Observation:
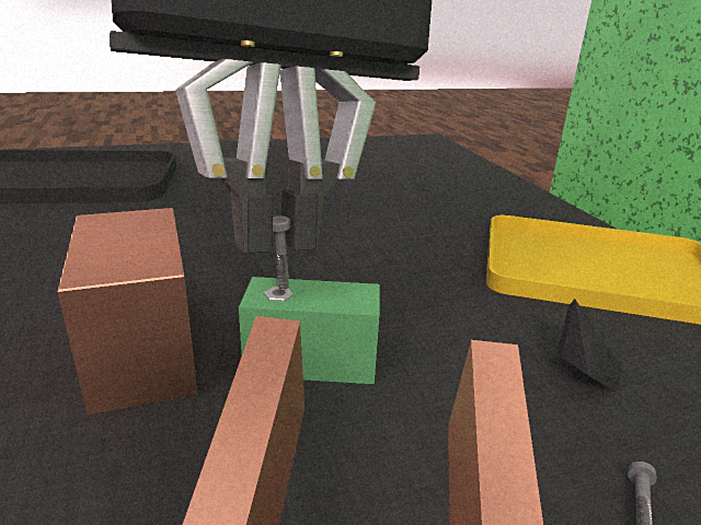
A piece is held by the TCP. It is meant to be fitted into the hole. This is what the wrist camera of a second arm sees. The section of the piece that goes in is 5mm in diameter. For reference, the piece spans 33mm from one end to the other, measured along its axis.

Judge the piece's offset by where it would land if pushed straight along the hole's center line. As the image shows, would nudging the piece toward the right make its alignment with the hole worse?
Yes
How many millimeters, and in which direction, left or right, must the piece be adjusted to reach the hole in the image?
2.2 mm, left
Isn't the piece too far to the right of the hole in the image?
Yes
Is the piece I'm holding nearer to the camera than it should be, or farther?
It's nearer than it should be.
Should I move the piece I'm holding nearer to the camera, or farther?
I should move it farther.
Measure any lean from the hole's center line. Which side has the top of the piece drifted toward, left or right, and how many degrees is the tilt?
Left, 3°
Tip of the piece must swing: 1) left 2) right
1
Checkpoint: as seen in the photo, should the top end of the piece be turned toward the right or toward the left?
right
